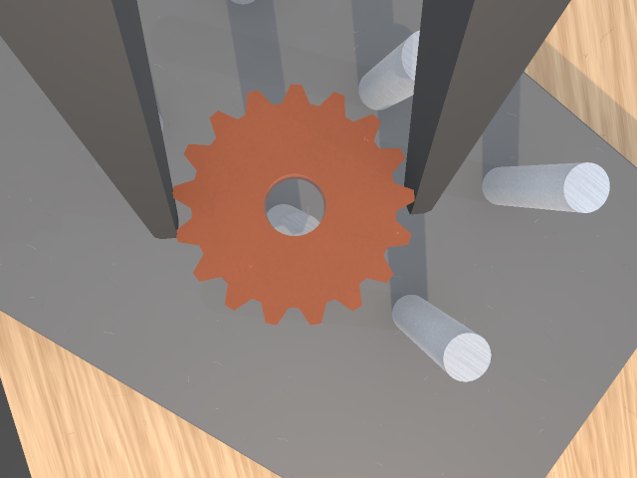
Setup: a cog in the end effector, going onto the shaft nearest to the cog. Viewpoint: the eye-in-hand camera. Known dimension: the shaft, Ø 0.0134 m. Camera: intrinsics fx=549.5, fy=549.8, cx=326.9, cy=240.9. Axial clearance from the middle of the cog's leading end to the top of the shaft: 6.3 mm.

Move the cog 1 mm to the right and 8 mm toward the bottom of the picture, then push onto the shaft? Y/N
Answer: No. Tilt the cog's back end 6.0° to the right and 7.3° toward the bottom of the picture, pivoting on its leading end. Then make that move, and slide it straight on.
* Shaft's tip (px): (298, 239)
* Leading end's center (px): (295, 207)
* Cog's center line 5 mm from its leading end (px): (294, 206)
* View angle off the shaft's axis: 8.5°
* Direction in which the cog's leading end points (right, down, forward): [-0.05, 0.02, 1.00]
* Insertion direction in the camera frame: [-0.15, -0.11, 0.98]
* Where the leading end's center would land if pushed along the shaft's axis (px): (292, 206)
